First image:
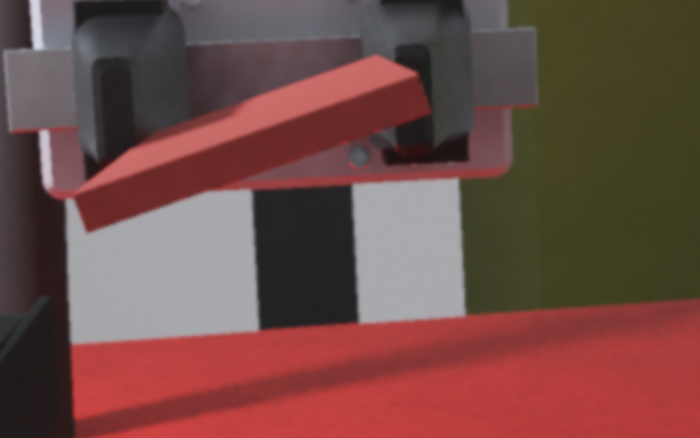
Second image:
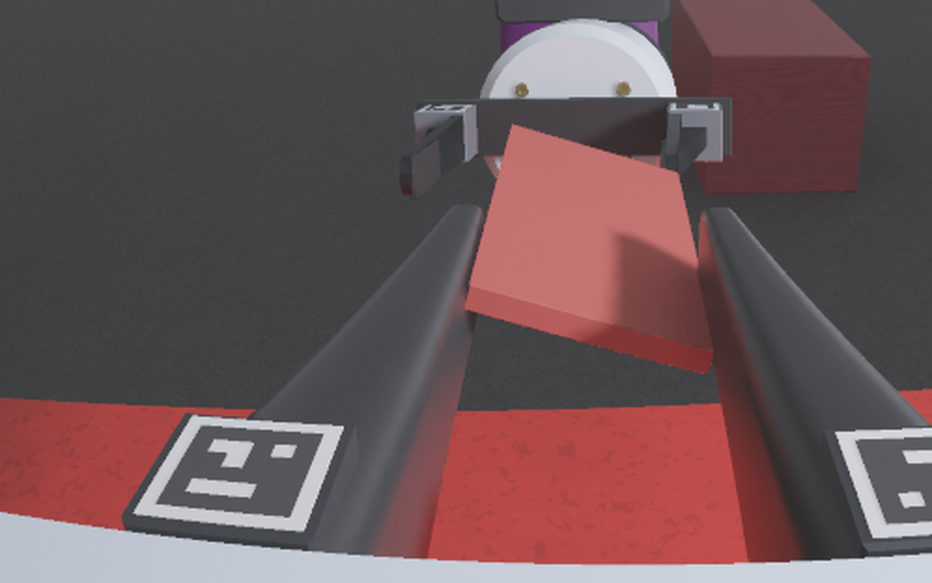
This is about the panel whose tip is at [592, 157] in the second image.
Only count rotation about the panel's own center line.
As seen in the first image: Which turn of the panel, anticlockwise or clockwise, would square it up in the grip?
Clockwise

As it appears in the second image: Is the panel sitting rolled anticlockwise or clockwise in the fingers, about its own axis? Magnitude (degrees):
Clockwise, 17 deg

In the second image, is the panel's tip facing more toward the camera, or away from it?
Away
